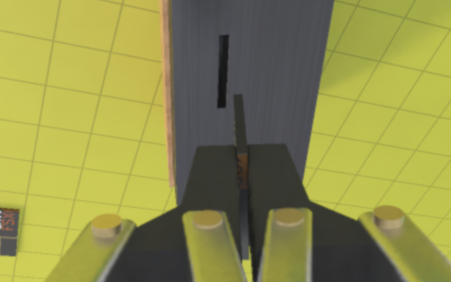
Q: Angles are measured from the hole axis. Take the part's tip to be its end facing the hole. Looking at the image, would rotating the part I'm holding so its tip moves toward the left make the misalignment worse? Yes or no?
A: No
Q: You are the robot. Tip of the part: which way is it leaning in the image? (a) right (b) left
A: a
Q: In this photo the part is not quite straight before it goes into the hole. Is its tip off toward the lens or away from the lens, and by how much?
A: Away from the lens, 20°
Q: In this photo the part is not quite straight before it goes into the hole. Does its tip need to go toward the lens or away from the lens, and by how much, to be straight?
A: Toward the lens, 20°
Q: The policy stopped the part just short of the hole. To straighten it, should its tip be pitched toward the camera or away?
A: Its tip should be pitched toward the camera.
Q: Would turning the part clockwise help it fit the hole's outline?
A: Yes.
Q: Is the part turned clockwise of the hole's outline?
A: No.
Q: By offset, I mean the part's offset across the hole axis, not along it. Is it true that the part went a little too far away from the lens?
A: No
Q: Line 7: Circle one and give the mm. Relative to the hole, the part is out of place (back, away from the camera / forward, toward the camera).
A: Forward, toward the camera, 1.9 mm
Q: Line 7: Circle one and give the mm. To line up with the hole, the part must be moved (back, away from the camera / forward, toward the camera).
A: Back, away from the camera, 1.9 mm
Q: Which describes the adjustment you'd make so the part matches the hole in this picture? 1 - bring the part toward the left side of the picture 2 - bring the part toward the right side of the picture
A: 1
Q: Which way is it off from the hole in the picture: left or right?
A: Right
